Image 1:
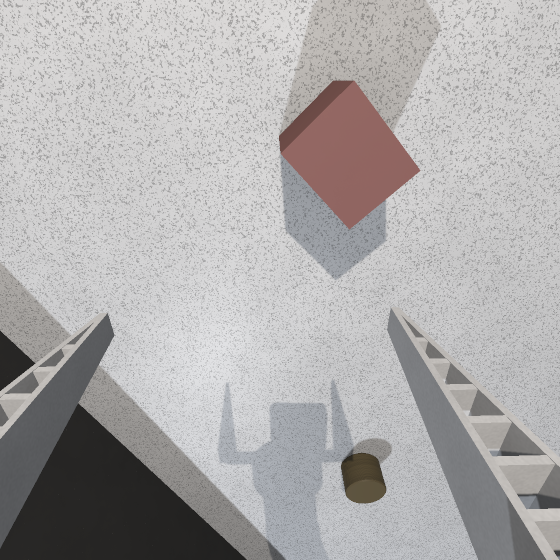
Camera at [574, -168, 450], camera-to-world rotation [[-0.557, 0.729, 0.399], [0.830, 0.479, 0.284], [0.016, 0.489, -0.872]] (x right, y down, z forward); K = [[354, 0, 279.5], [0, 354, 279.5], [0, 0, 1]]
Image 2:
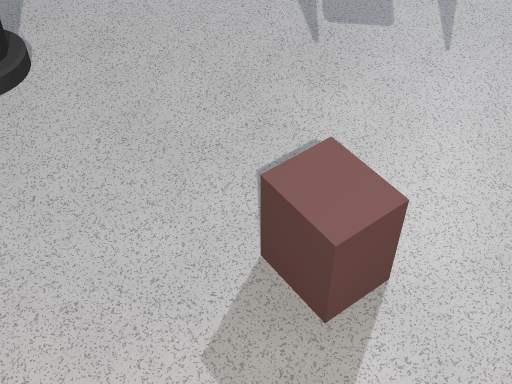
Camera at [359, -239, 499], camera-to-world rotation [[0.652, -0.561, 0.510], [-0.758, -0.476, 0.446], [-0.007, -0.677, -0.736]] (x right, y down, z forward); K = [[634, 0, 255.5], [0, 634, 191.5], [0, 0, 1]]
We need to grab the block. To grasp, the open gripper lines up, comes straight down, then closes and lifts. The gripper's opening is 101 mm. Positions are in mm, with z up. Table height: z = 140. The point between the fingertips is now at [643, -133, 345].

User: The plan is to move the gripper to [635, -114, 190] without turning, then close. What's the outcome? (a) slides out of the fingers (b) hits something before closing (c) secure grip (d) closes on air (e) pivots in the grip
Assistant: b

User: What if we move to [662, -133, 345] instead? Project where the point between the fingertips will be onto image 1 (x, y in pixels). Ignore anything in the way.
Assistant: [224, 355]

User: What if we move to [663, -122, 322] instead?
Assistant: [251, 333]
